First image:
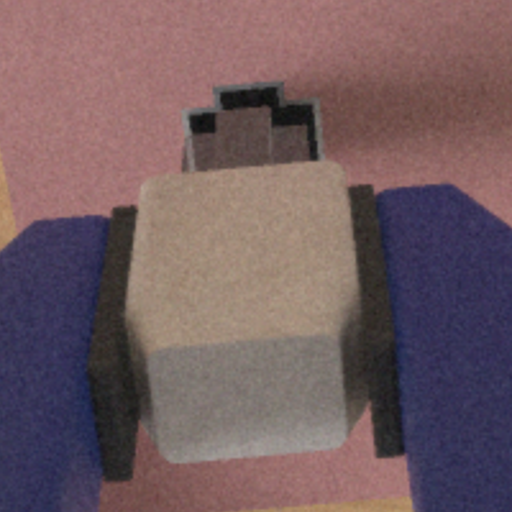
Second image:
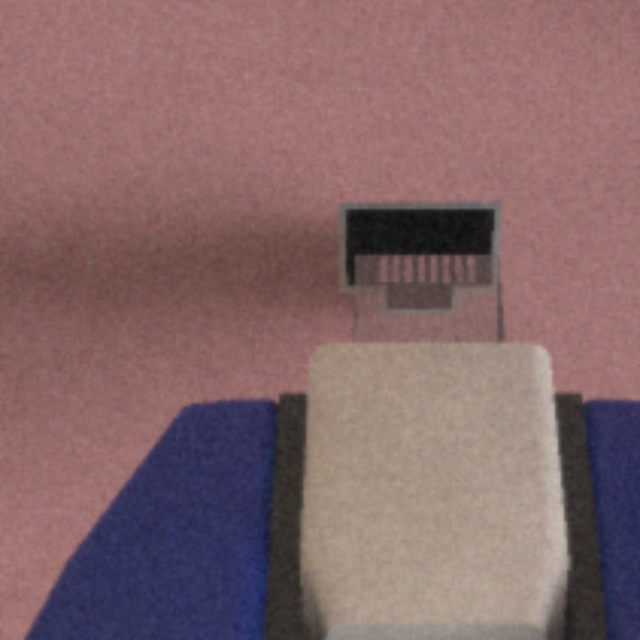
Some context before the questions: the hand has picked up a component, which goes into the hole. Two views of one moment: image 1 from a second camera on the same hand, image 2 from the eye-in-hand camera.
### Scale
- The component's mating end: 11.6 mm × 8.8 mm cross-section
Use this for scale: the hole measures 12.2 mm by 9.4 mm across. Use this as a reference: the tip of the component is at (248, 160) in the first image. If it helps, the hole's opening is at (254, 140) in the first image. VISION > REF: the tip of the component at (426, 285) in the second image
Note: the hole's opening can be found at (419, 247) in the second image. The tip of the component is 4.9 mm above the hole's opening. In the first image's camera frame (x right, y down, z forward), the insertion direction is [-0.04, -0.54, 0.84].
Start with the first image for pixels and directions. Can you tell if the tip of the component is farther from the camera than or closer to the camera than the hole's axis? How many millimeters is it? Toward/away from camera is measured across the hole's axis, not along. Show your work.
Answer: The first image: tip at (248, 160), hole at (254, 140)
The second image: tip at (426, 285), hole at (419, 247)
Let g be the gap along the axis, d the offset away from the first image's camera, and s the offset to the right in the first image
s ≈ -0.6 mm
In the first image it looks 1.9 mm out along the axis: 0.51 g + 0.86 d = 1.9
In the second image it looks 3.1 mm out along the axis: 0.48 g - 0.87 d - 0.11 s = 3.1
Solving: g = 5.0 mm, d = -0.7 mm
Answer: closer, 0.7 mm

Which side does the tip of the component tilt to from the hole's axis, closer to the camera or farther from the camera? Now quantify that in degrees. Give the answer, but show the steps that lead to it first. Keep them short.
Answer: If it were straight, the component would be seen about 31° from end-on
It's seen about 24° from end-on
Its tail end leans 31 - 24 = 7° closer to the camera, so its tip points farther from the camera
Answer: farther, 7°

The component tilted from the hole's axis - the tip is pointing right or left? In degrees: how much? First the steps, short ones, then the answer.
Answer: Tip at (248, 160)
30 mm back along its center line: (248, 313)
If it were straight, that would be at (251, 351)
The difference has a component of 2.2 px left
At about 12.36 px/mm, that's 2.2 / 12.36 = 0.2 mm
Its tail end leans asin(0.2 / 30) = 0° that way
Answer: 0°
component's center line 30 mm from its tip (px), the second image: (431, 540)
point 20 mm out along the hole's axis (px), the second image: (423, 376)
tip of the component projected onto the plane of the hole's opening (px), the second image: (425, 256)
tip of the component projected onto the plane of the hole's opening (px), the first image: (248, 134)

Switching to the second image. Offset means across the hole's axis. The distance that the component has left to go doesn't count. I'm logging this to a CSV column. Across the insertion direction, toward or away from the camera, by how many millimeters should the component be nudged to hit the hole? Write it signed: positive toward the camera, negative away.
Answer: 0.8

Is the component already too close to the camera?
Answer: No

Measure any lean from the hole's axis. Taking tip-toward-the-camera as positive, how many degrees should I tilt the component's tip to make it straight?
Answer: -7 degrees

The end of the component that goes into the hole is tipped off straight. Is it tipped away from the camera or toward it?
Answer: toward
